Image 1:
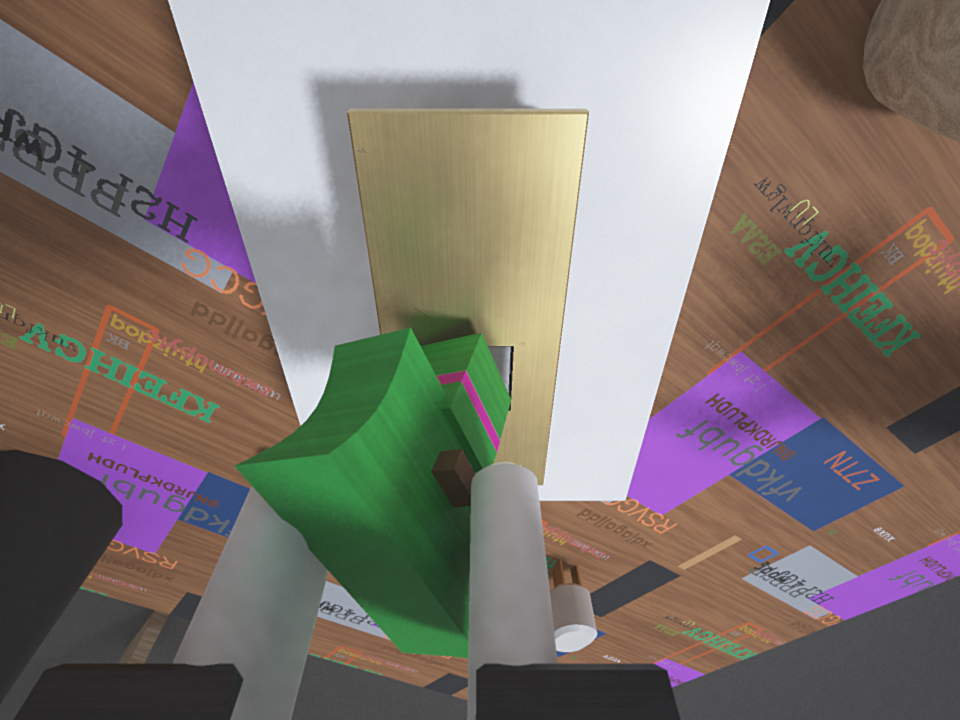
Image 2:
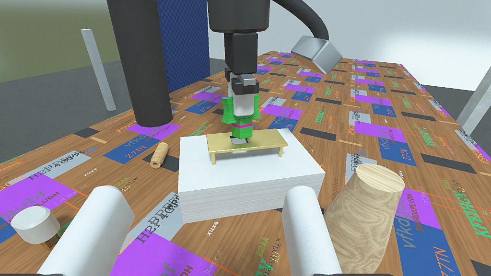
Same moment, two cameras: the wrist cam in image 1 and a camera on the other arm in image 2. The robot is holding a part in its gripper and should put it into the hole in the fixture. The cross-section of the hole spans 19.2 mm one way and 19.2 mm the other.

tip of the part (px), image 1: (460, 372)
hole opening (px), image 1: (470, 380)
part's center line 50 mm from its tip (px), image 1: (374, 571)
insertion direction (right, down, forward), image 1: [0.00, -0.59, 0.80]
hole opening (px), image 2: (238, 139)
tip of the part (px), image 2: (242, 136)
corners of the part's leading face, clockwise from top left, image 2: (232, 136), (243, 133), (251, 136), (240, 139)
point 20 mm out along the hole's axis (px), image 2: (239, 125)
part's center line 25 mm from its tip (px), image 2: (241, 117)
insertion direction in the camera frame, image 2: [-0.03, 0.85, 0.53]
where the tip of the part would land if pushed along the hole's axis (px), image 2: (242, 138)
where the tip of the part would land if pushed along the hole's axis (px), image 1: (461, 364)
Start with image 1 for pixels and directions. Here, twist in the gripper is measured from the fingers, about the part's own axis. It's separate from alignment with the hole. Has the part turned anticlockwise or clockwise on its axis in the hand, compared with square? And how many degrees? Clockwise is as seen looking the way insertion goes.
anticlockwise, 22°
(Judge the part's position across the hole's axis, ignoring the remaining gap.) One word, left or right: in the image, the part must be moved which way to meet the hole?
right
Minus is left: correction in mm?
2 mm
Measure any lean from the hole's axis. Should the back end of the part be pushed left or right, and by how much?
Right, 13°
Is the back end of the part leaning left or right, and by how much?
Left, 13°
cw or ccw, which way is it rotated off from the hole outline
ccw
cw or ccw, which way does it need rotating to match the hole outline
cw
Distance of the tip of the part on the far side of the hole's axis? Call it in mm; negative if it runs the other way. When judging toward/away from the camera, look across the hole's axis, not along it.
-5
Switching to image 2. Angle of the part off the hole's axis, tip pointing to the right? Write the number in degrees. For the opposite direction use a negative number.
3
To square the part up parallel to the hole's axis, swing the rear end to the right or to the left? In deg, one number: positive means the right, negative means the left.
3
